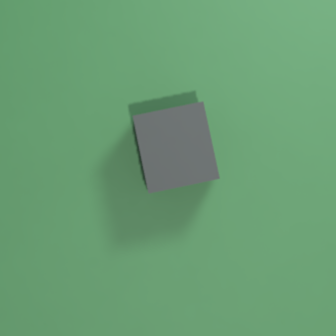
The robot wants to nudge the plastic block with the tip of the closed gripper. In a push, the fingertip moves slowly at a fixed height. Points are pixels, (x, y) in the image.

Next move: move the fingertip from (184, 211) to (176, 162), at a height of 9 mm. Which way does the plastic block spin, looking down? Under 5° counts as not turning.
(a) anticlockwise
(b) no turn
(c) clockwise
b
